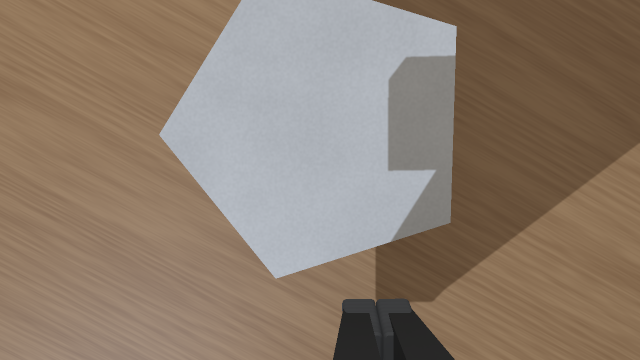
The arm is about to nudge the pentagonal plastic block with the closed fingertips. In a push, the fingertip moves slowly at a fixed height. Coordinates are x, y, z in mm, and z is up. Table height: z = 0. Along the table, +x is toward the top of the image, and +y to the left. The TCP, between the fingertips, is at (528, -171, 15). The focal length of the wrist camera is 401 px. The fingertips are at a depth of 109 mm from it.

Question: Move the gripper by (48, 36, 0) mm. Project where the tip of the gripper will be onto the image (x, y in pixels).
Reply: (238, 159)

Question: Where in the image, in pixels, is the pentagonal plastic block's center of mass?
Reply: (321, 128)

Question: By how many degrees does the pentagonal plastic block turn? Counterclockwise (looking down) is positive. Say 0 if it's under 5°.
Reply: -45
